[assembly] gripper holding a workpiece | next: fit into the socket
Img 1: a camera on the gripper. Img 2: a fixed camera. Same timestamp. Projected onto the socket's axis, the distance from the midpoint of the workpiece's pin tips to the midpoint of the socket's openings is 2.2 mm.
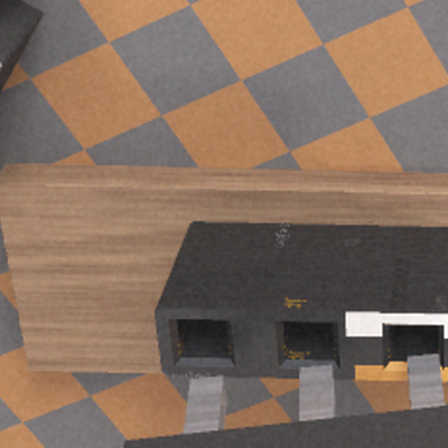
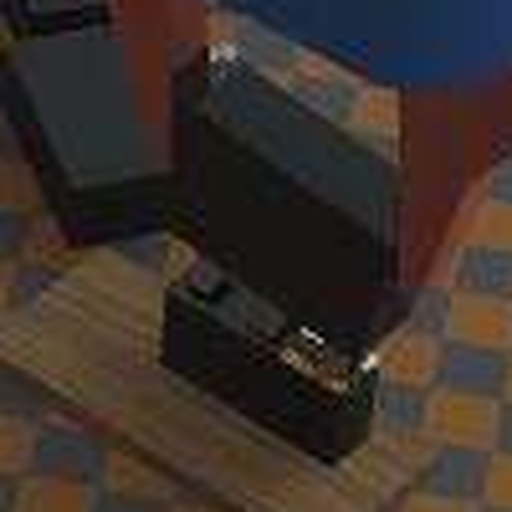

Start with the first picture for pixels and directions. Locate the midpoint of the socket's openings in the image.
[307, 345]

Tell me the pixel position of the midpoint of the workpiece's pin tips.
[317, 378]

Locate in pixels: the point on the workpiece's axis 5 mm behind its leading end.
[317, 411]

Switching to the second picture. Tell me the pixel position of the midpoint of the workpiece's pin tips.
[268, 326]

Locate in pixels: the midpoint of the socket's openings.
[271, 323]

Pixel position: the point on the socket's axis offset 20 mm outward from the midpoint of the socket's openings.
[281, 225]

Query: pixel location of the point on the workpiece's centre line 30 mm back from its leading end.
[306, 193]

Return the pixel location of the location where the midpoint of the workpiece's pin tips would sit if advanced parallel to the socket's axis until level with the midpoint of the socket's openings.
[267, 336]

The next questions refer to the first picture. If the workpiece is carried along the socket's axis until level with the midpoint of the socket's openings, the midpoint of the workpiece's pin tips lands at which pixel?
[320, 364]

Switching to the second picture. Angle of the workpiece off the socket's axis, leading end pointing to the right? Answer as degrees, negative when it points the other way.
-6.8

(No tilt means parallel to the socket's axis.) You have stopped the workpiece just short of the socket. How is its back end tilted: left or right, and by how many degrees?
Right, 6.8°

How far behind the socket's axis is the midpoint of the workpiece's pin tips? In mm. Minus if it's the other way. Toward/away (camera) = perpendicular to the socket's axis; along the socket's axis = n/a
-3

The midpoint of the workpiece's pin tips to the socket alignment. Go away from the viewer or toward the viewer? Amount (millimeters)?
Away, 3 mm

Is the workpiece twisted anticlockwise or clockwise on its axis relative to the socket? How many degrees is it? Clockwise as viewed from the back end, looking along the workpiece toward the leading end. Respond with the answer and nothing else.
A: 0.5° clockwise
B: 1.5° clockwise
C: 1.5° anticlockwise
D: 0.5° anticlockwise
C

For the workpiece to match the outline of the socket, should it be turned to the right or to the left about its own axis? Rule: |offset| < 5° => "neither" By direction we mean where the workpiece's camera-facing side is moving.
neither

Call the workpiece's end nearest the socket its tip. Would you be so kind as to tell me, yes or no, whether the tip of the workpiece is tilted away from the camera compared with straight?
Yes

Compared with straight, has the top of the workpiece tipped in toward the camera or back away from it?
It has tipped 5.0 degrees in toward the camera.
